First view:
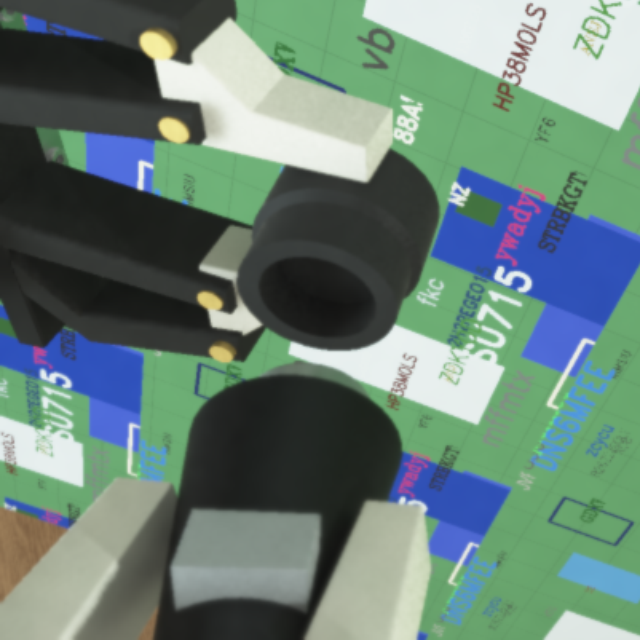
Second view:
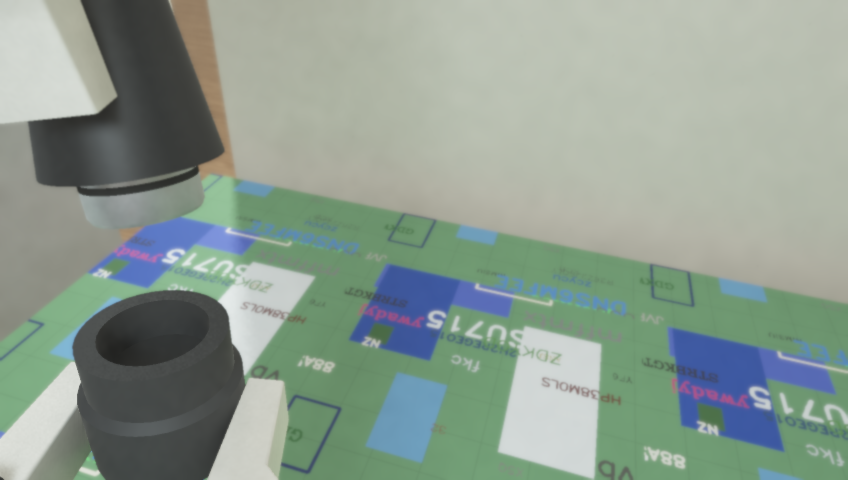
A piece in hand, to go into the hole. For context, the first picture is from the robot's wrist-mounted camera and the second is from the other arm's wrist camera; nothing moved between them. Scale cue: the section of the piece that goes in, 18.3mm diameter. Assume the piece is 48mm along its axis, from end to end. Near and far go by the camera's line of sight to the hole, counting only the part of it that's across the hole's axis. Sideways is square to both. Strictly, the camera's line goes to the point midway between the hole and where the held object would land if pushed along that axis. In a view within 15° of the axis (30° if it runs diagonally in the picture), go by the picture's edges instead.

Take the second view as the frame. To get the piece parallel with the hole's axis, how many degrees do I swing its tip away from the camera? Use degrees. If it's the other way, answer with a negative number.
+10.9

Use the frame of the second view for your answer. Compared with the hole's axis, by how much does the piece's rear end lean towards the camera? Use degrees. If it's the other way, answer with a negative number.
-10.9

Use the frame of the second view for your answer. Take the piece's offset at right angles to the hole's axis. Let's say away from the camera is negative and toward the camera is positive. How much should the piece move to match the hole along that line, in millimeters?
+4.5 mm

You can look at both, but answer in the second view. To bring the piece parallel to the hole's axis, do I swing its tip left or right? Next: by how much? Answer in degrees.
left, 3.7°

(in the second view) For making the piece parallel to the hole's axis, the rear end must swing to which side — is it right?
yes

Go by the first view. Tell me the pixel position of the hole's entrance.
(318,299)

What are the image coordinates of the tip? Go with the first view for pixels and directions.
(310,407)

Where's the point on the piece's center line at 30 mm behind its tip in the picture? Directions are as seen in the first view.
(261,583)

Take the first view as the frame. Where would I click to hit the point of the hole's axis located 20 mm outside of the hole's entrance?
(275,395)

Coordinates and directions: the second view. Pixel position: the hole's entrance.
(154,330)

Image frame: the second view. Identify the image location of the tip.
(149,210)

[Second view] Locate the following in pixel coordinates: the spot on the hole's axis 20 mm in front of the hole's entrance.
(134,232)

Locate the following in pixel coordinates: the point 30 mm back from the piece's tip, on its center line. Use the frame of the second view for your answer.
(98,20)

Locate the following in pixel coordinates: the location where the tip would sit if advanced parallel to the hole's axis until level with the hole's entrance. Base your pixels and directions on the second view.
(168,312)

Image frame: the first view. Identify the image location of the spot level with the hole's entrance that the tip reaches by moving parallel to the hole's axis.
(351,304)
